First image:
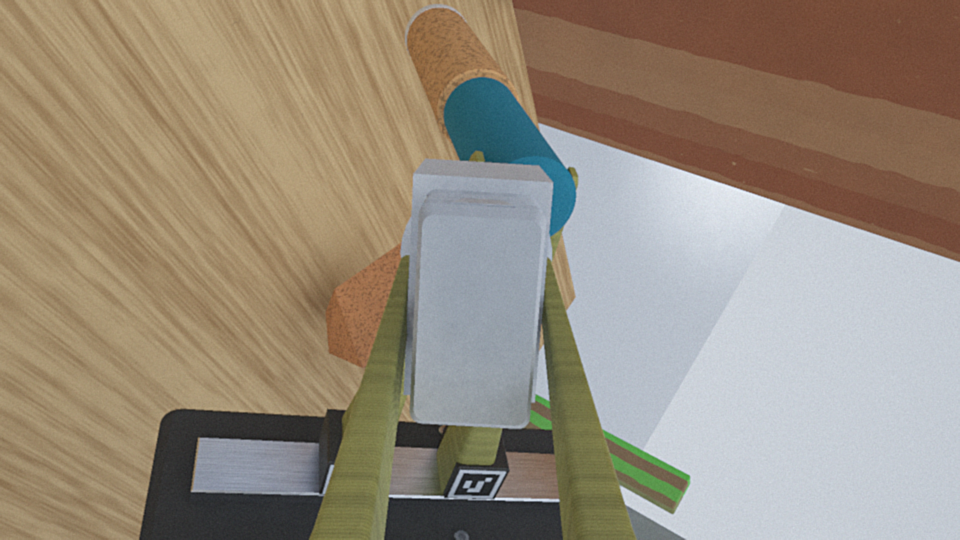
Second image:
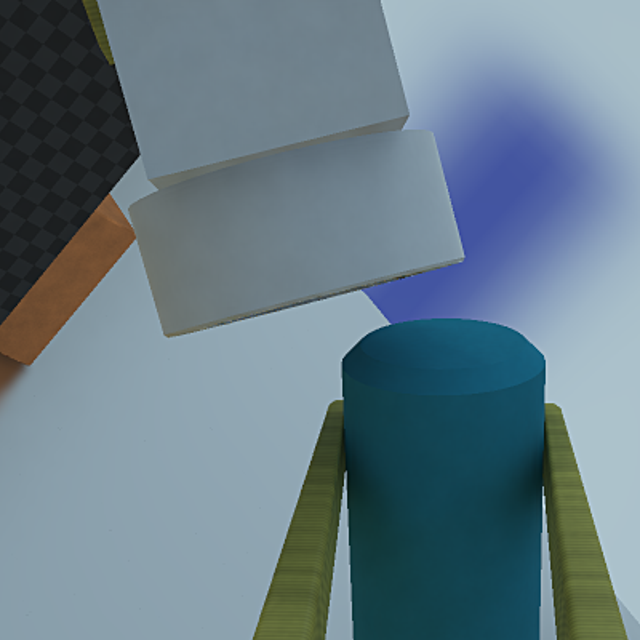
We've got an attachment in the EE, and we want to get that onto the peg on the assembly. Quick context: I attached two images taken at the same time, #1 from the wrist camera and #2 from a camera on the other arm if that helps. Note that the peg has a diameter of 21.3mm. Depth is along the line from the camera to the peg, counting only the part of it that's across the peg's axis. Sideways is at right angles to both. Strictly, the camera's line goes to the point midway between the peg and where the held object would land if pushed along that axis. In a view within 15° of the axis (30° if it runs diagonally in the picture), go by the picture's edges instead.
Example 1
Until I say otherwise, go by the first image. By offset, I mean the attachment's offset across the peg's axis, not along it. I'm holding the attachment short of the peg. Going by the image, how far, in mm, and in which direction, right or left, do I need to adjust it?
14 mm, right
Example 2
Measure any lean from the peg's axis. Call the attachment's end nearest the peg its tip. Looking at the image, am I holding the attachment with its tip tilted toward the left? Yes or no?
No
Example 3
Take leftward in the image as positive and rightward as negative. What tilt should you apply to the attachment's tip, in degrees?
2.2°
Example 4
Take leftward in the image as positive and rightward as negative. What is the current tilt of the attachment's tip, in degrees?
-2.2°
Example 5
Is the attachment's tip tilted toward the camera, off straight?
No.
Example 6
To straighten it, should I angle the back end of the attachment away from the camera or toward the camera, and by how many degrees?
Away from the camera, 20.2 degrees
